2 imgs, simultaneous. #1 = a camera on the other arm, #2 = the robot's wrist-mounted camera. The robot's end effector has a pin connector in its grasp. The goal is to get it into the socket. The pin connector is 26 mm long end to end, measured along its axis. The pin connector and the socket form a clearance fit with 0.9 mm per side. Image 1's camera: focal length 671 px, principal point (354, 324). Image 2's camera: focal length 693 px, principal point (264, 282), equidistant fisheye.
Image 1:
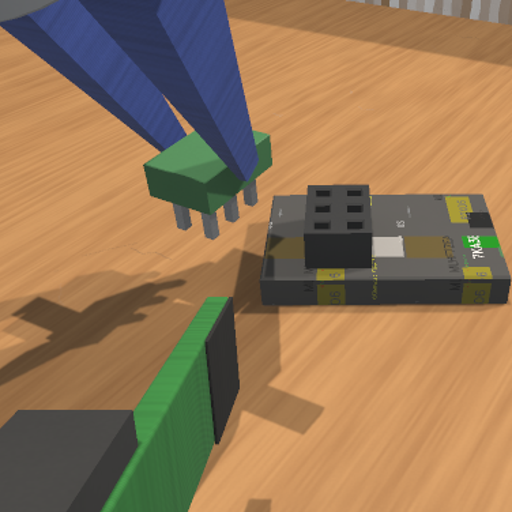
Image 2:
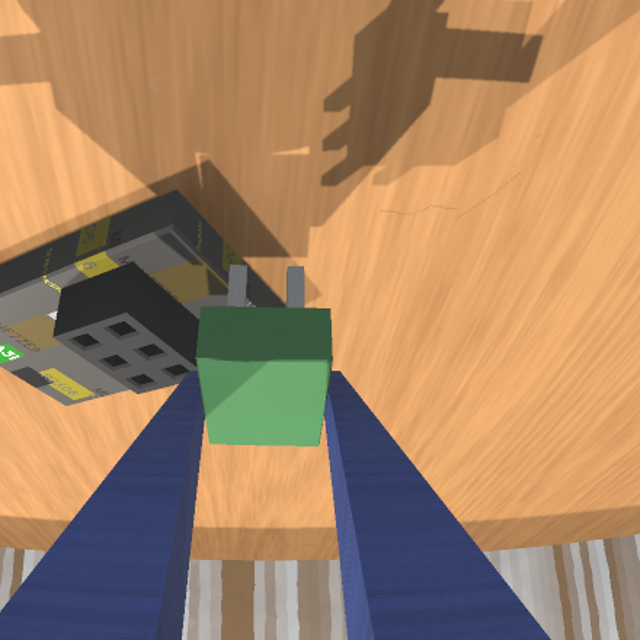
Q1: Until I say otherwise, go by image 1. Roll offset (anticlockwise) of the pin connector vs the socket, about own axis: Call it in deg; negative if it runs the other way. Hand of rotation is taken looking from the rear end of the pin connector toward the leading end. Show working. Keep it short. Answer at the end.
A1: Across its leading end, its midline runs from (201, 209) to (236, 220)
Matched to the socket, that would run from (197, 214) to (240, 214)
So it's rolled about 28° clockwise
Final answer: -28
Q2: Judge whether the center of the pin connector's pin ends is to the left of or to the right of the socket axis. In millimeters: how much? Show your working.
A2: Leading end at (218, 214), socket at (338, 207)
Gap along the axis ≈ 1.0 mm
Pushed straight in, it lands at (219, 217)
Its miss has a component of 119.4 px to the left
Scale that way ≈ 2.73 px/mm
Offset = 119.4 / 2.73 = 43.7 mm
Final answer: 43.7 mm left
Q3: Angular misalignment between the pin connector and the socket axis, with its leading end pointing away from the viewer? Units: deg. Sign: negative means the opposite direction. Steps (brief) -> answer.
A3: Leading end at (218, 214)
20 mm back along its center line: (211, 165)
If it were straight, that would be at (211, 163)
The difference has a component of 1.5 px toward the viewer
At about 1.3 px/mm, that's 1.5 / 1.3 = 1.2 mm
Its rear end leans asin(1.2 / 20) = 3° that way, so its leading end points away from the viewer
Final answer: 3
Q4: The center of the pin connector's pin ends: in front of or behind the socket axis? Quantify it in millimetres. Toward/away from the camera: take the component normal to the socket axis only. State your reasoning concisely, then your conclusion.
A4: Image 1: leading end at (218, 214), socket at (338, 207)
Image 2: leading end at (266, 304), socket at (132, 357)
Let g be the gap along the axis, d the offset away from image 1's camera, and s the offset to the right in image 1
s ≈ -43.7 mm
In image 1 it looks -2.0 mm out along the axis: 0.87 g + 0.49 d + 0.05 s = -2.0
In image 2 it looks 28.6 mm across the axis (right is positive): 0.73 d - 0.68 s = 28.6
Solving: g = 1.1 mm, d = -1.5 mm
Final answer: 1.5 mm in front
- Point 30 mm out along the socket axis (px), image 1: (336, 130)
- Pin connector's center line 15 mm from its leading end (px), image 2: (265, 361)
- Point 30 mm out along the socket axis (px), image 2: (122, 465)
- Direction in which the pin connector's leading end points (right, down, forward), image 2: [0.02, -0.78, 0.62]
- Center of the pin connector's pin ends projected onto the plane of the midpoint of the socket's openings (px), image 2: (266, 300)
